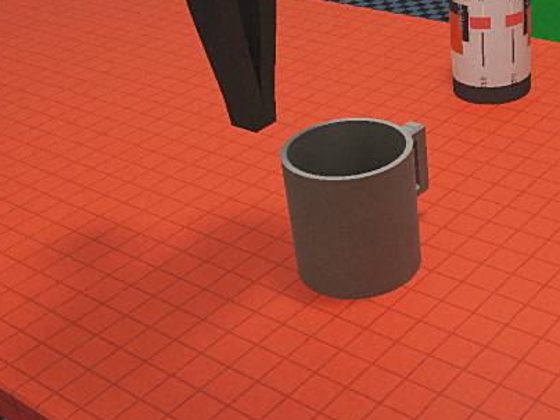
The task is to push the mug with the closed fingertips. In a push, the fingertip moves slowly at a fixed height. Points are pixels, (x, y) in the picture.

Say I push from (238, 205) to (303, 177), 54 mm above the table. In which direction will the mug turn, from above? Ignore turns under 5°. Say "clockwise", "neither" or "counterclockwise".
clockwise
